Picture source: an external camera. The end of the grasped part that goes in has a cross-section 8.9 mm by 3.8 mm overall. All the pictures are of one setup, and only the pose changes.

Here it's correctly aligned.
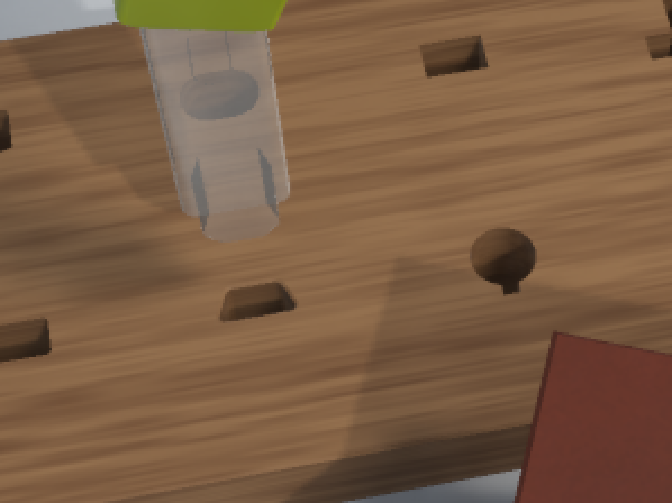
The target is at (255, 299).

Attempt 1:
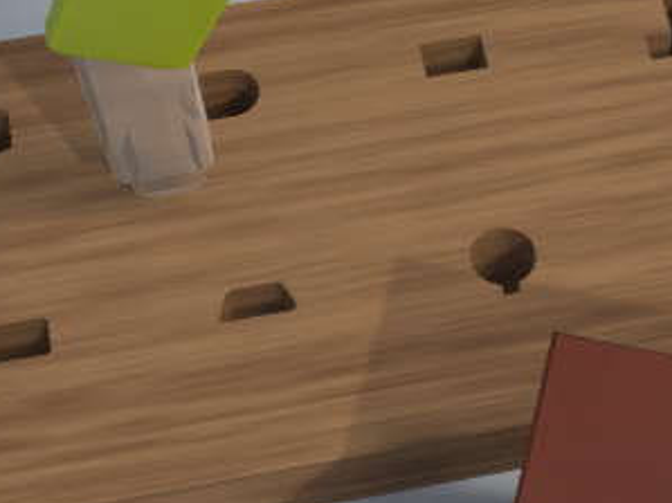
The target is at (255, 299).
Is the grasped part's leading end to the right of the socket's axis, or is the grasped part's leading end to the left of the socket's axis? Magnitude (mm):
7.1 mm left
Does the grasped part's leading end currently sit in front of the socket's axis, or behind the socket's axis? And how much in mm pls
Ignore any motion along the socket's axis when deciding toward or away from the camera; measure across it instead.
17.7 mm behind
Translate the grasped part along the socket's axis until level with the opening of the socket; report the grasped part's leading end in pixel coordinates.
(174, 193)
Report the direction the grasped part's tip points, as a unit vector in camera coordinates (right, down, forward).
[-0.01, 0.35, 0.94]

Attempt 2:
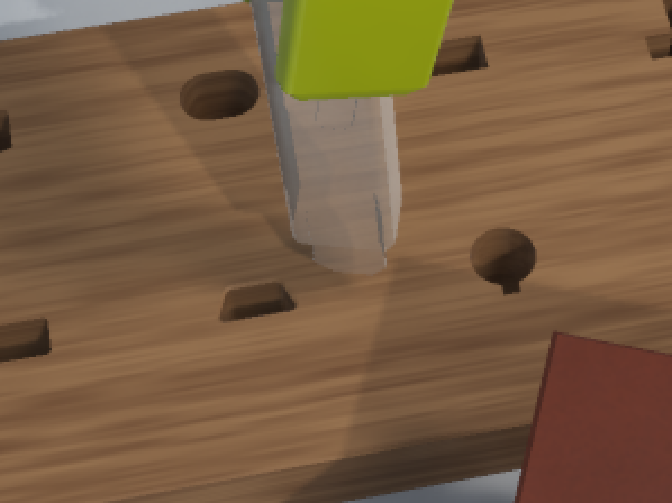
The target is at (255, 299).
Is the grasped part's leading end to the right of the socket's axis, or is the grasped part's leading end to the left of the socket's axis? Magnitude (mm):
12.6 mm right
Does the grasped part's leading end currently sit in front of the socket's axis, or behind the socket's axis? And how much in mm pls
0.2 mm behind
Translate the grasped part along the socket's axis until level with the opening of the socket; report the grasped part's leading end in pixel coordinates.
(355, 284)
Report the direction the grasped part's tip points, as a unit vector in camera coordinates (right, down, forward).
[0.02, 0.46, 0.89]

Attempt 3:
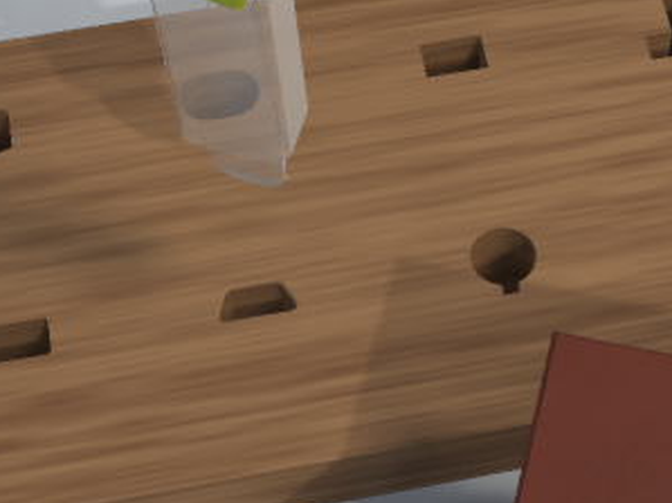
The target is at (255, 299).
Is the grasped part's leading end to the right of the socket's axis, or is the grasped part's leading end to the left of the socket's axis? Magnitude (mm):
2.6 mm right
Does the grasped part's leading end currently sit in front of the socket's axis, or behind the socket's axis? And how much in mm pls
1.4 mm behind
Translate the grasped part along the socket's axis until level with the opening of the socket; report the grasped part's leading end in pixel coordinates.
(274, 286)
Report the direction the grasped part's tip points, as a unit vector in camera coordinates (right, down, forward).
[-0.01, 0.41, 0.91]

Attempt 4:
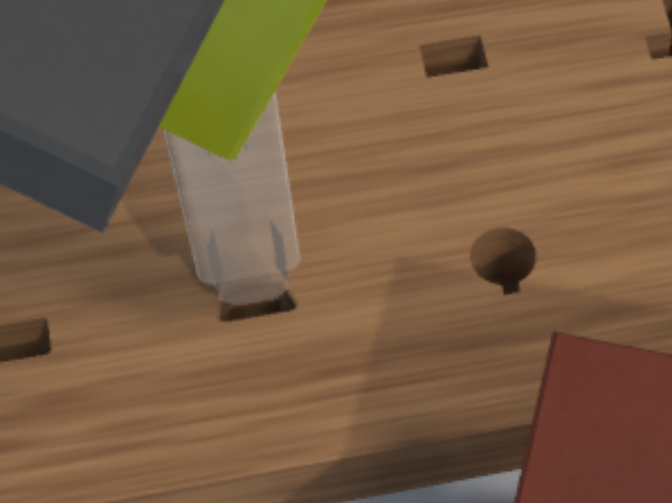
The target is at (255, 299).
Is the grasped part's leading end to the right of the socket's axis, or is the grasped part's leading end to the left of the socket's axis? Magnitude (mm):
0.0 mm
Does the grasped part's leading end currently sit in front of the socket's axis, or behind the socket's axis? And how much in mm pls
0.1 mm in front
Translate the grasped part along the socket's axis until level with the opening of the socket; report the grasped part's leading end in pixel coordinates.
(255, 300)
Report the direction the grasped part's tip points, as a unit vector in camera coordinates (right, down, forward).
[-0.01, 0.46, 0.89]

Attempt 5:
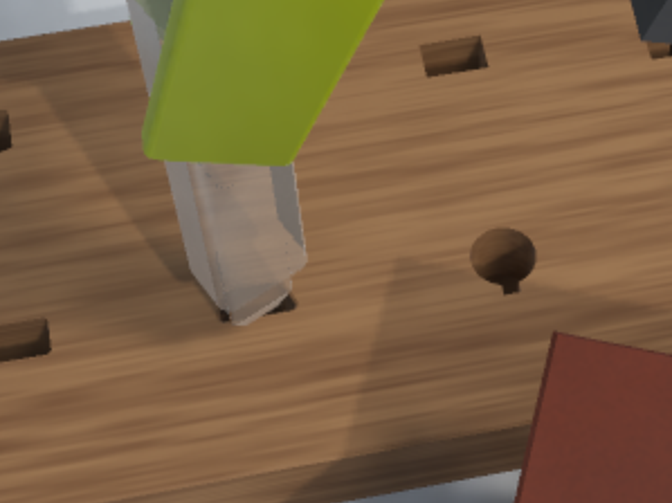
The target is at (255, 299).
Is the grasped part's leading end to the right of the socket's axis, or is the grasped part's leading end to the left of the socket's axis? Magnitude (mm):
0.0 mm
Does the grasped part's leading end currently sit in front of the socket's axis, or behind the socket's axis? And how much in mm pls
2.0 mm in front
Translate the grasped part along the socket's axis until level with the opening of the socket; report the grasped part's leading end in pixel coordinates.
(258, 313)
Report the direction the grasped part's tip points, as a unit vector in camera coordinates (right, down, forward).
[-0.01, 0.45, 0.90]

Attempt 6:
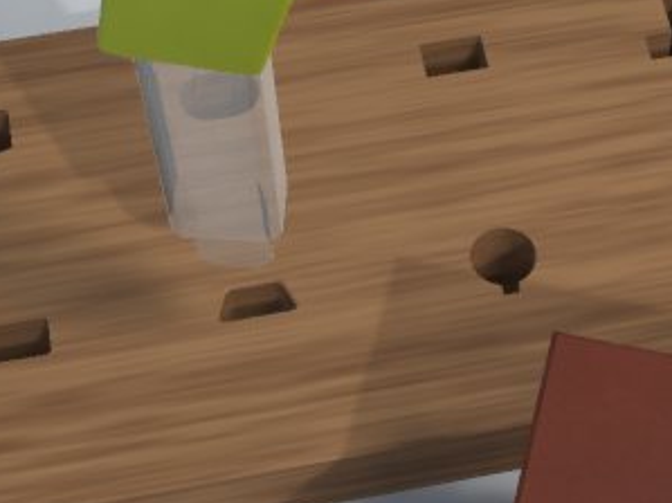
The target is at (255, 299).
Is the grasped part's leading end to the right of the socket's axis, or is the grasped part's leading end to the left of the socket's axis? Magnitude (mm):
1.0 mm left
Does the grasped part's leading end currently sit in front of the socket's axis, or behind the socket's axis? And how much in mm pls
4.5 mm in front
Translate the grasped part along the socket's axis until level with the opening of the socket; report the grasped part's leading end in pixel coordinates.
(253, 332)
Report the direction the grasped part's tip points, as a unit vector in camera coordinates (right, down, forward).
[-0.02, 0.46, 0.89]
